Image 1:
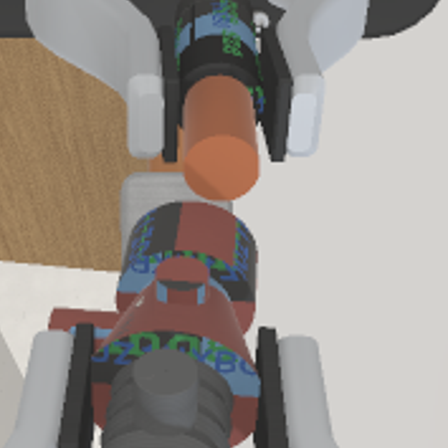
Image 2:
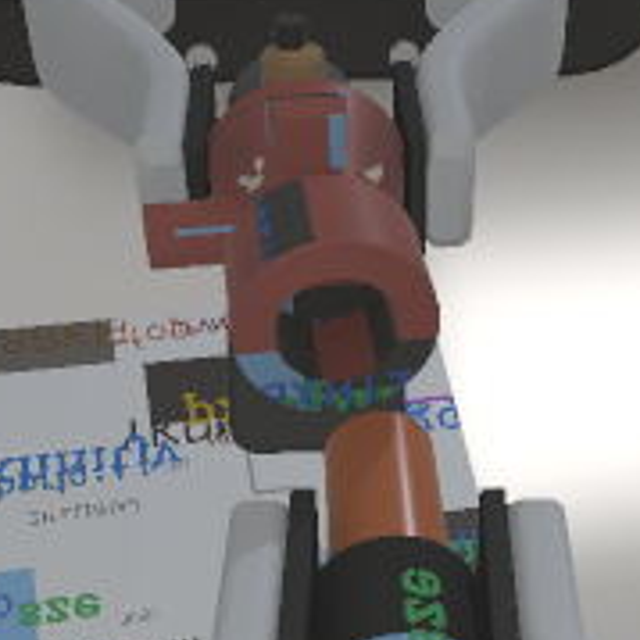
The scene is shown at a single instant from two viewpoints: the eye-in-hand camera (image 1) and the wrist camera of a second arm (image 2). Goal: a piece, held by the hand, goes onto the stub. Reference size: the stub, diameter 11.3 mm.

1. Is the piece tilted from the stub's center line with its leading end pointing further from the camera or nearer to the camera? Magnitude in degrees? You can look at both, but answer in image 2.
Further, 2 deg
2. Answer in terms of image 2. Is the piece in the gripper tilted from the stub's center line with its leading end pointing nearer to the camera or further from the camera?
Further
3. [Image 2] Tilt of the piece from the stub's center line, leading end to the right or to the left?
Right
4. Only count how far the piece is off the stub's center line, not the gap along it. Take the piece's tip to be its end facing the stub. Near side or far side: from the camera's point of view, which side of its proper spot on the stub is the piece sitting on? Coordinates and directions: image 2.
Near side
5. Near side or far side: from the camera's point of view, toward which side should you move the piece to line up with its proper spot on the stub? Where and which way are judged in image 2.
Far side
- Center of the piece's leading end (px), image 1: (192, 253)
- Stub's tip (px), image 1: (221, 169)
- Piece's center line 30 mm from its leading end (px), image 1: (172, 396)
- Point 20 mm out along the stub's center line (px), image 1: (225, 250)
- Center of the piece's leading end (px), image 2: (337, 331)
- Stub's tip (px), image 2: (379, 454)
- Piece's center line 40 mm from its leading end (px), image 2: (296, 137)
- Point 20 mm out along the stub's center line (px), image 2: (368, 344)
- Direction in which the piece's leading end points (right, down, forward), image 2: [0.18, 0.63, -0.75]
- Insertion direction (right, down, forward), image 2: [0.10, 0.61, -0.78]
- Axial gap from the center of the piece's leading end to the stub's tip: 1.0 mm
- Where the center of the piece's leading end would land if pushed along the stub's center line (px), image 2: (337, 337)
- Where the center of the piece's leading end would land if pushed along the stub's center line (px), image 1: (192, 249)
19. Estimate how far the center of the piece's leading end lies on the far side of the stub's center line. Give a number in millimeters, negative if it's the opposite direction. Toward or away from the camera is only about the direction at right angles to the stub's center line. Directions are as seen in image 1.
14.4
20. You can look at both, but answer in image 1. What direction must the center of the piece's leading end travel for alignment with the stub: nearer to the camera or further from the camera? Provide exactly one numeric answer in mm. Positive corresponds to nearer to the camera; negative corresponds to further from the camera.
14.4
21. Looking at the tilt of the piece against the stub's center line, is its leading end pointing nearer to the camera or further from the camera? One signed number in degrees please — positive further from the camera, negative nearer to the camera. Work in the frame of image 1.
-1
